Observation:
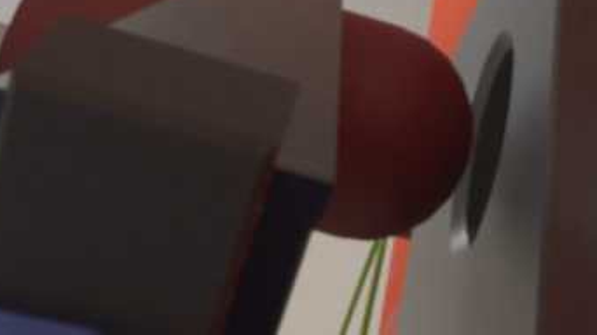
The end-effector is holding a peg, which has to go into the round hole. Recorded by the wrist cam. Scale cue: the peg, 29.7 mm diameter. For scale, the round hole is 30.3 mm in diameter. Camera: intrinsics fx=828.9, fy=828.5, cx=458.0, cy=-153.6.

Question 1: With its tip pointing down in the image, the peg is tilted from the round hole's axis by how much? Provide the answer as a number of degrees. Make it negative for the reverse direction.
2
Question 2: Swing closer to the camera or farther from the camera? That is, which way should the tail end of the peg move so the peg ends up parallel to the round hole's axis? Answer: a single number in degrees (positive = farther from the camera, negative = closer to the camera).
1
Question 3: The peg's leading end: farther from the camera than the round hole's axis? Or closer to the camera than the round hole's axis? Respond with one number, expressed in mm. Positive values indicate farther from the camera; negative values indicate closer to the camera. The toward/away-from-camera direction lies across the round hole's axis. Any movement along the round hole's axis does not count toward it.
-6.2
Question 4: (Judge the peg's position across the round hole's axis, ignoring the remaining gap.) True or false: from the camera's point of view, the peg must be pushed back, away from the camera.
True
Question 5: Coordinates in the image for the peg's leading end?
(466, 155)
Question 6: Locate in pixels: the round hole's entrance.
(480, 140)
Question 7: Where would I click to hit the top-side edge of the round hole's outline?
(501, 42)
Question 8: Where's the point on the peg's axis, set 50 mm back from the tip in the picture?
(128, 56)
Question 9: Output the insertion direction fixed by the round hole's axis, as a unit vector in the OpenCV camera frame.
[0.96, 0.27, 0.07]
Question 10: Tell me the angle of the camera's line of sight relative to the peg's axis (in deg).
79 degrees
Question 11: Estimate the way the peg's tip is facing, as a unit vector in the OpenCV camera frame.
[0.95, 0.31, 0.08]
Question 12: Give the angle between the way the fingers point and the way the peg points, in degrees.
90 degrees
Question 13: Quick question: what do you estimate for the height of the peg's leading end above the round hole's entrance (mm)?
2.7 mm
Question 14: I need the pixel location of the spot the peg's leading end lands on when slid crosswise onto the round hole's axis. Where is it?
(463, 135)
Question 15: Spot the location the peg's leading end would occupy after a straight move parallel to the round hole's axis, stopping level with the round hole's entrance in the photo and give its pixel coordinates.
(484, 160)
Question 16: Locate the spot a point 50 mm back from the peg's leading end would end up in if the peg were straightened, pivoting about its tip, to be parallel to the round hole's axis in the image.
(125, 70)
